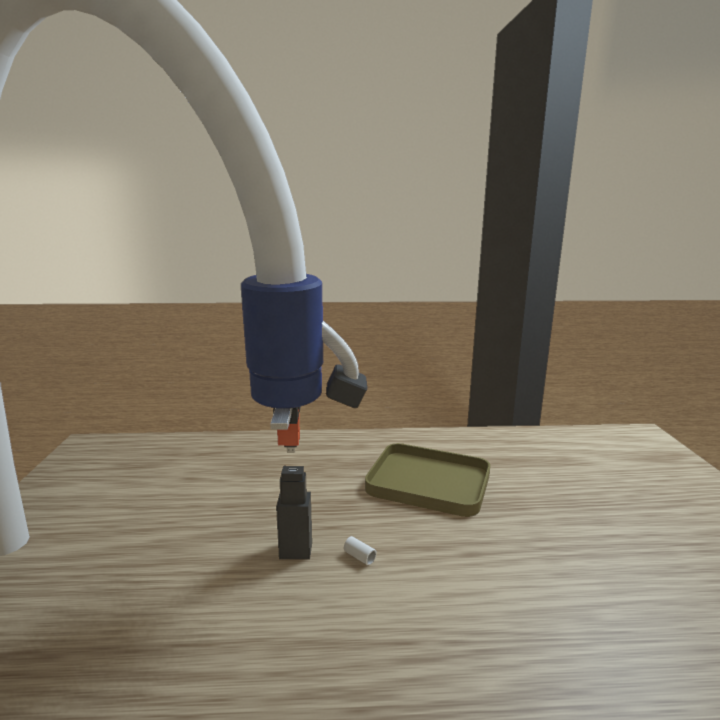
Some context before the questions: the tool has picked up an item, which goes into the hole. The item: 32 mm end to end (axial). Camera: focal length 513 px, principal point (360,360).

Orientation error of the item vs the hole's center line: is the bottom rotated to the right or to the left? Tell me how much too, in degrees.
Unclear from this view: somewhere between 10° left and 22° right. I'd look again from closer, or from another side.
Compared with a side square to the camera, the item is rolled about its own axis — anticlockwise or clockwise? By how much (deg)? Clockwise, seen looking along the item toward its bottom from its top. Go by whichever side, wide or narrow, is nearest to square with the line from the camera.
Can't tell exactly from this view: probably between 43° clockwise and 11° anticlockwise. A closer look or another angle would help.
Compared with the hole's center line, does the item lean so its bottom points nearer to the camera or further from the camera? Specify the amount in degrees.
Can't tell exactly from this view: somewhere between 8° nearer and 24° further. I'd look again from closer, or from another side.
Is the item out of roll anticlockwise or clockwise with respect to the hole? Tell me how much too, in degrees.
Unclear from this view: somewhere between 19° clockwise and 36° anticlockwise. I'd look again from closer, or from another side.
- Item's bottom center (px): (291,452)
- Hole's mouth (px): (292,469)
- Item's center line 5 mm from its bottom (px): (290,447)
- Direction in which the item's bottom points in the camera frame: [-0.01, 0.94, 0.35]
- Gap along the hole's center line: 20 mm
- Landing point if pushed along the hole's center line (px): (291,470)
